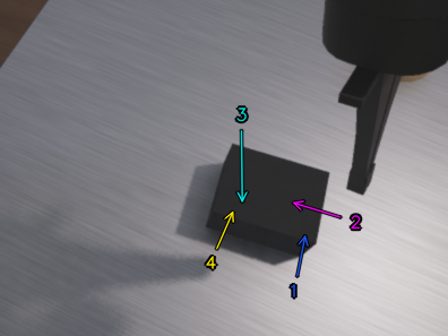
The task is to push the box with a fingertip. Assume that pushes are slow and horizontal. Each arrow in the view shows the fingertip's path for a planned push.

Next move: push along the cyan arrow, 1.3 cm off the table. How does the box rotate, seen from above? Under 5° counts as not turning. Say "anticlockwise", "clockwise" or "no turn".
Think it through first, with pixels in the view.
The push goes from (241, 130) to (242, 201).
In the view, it goes mostly down.
The center of mass is at (266, 200).
The push's line passes left of the center of mass.
Pushing down, left of the center of mass, turns it counterclockwise.
Answer: anticlockwise
